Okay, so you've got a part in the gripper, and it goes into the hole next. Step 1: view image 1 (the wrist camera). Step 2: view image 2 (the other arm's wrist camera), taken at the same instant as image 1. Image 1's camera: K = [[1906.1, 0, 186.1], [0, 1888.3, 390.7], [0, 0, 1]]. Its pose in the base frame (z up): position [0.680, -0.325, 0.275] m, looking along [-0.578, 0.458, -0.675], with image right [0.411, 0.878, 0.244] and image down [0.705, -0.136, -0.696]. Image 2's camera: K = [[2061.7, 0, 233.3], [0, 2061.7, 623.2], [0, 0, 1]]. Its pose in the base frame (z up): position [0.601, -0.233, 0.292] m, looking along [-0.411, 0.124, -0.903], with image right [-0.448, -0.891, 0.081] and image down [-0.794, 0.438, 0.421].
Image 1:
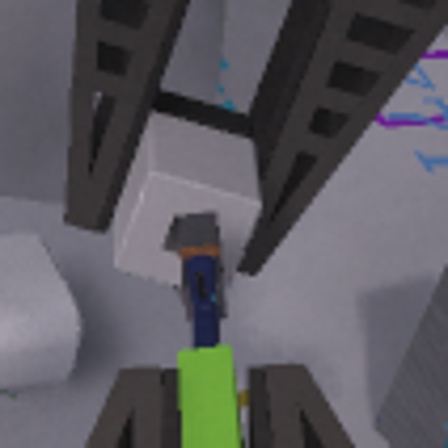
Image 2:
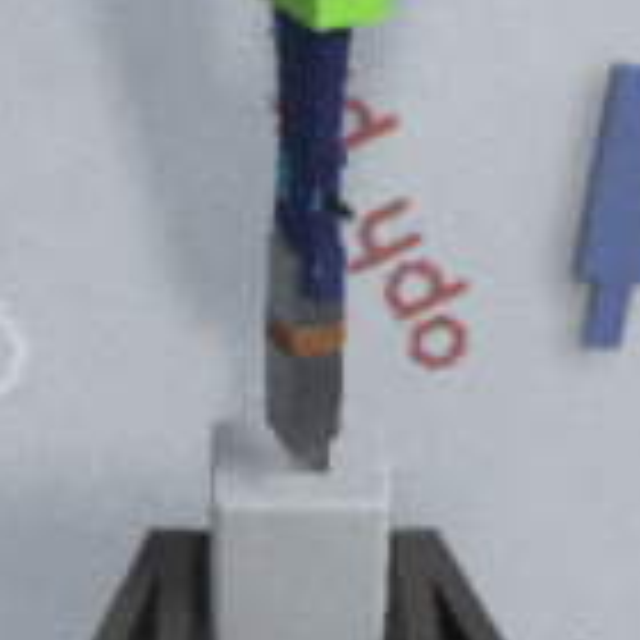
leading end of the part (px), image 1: (199, 220)
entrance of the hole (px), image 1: (187, 237)
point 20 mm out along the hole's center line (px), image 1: (193, 332)
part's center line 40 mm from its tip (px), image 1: (213, 428)
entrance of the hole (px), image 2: (298, 458)
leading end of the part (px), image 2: (302, 453)
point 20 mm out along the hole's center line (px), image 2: (303, 219)
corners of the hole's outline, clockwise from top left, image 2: (267, 443), (328, 443), (330, 474), (268, 474)
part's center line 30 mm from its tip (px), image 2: (310, 67)
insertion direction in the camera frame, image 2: [0.00, 0.82, 0.57]
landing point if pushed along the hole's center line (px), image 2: (301, 485)
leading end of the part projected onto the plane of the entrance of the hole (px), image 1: (198, 207)
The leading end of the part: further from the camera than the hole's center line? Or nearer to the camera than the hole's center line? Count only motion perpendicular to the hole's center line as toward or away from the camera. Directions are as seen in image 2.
nearer
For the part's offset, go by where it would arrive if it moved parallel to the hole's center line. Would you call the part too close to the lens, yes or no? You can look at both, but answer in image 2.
Yes
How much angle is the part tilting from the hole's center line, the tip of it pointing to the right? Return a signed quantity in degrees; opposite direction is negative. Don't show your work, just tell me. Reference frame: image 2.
0
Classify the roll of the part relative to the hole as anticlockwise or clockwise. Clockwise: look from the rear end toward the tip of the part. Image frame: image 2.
anticlockwise
